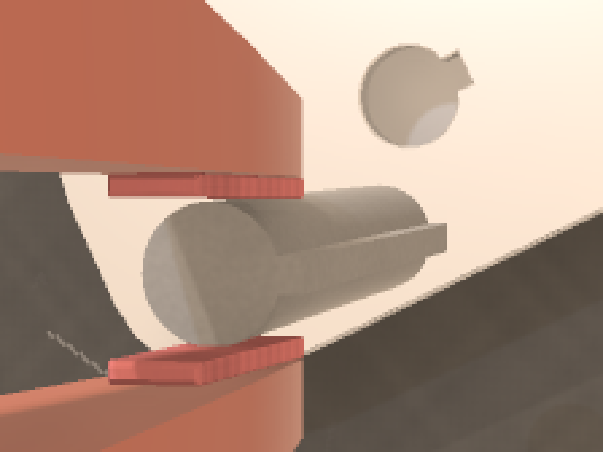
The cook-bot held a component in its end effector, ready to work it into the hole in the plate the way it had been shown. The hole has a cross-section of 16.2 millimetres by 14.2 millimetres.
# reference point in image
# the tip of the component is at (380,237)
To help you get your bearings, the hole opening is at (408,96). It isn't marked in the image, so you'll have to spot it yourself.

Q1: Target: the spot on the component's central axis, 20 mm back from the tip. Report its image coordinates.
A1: (314,251)

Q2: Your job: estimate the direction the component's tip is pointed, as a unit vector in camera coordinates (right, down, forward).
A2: [0.15, -0.05, 0.99]

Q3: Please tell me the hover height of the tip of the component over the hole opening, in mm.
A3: 27.3

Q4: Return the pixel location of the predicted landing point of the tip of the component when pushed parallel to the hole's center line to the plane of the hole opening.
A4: (447,227)

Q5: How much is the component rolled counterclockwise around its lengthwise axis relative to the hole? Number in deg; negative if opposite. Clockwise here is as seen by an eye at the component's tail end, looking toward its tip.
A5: -25

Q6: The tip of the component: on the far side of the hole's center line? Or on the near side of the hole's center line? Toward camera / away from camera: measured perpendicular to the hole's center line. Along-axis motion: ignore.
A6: near side

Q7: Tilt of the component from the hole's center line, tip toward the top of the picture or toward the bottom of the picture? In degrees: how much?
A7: 1 degree up

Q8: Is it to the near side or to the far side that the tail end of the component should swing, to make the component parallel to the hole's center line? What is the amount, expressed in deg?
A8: 1 degree to the far side
